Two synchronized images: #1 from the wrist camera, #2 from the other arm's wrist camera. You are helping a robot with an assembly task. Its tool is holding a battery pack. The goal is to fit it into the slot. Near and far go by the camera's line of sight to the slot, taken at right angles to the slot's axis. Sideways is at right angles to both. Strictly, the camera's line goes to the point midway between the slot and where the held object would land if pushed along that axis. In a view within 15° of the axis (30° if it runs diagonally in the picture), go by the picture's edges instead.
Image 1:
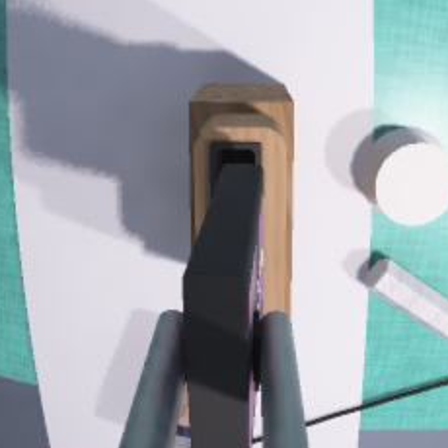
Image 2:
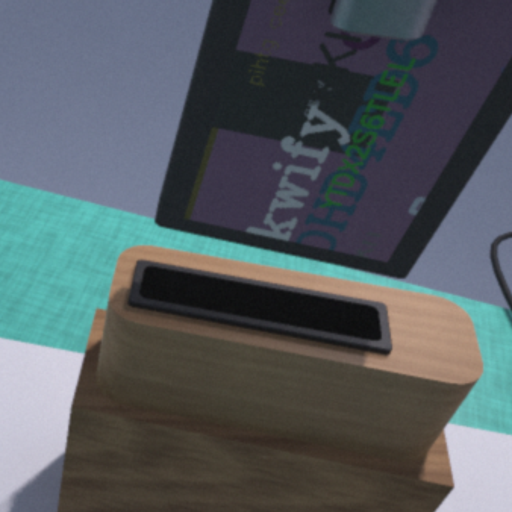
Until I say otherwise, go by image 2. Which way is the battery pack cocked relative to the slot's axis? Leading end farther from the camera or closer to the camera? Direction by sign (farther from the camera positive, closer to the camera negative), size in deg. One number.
3

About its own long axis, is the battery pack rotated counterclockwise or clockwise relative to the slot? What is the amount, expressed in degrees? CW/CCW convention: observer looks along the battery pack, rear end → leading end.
0°

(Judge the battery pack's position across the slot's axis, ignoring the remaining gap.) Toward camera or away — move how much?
3 mm toward the camera.

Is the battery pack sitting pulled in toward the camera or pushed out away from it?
Pushed out away from the camera, 3 mm.
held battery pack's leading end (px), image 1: (243, 250)
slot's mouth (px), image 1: (236, 231)
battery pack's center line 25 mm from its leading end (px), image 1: (238, 279)
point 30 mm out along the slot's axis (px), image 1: (234, 258)
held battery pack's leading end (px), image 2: (278, 236)
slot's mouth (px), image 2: (258, 301)
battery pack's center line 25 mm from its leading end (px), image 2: (311, 162)
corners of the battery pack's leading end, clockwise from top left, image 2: (159, 193), (403, 245), (407, 281), (153, 226)
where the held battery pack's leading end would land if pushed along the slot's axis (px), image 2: (258, 294)
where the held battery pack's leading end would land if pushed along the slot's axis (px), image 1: (243, 231)

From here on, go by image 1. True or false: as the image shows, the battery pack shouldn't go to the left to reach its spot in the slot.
False
